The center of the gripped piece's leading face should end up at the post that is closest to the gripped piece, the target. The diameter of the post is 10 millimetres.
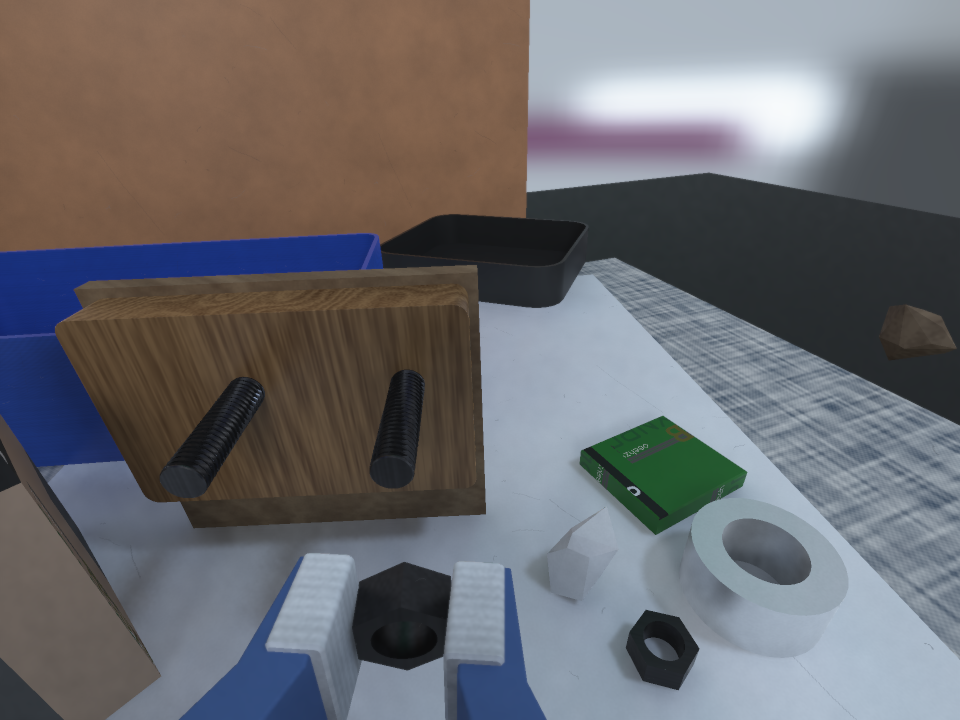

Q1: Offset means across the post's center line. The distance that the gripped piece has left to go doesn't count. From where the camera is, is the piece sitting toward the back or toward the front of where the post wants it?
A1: back
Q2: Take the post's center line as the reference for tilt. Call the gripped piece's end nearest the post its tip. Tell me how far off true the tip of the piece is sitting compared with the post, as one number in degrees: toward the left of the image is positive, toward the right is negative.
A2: 3°
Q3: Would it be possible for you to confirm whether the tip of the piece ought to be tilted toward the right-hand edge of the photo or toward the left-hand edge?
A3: It ought to be tilted toward the right-hand edge.
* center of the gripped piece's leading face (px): (407, 593)
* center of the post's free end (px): (391, 473)
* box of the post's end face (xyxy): [369, 456, 413, 489]
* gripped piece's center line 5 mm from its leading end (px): (405, 620)
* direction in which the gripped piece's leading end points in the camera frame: [-0.08, -0.51, 0.86]
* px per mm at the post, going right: 4.7
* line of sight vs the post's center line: 44 degrees
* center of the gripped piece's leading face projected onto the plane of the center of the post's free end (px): (417, 496)
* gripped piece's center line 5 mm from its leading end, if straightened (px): (404, 620)
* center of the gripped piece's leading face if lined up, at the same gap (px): (374, 569)
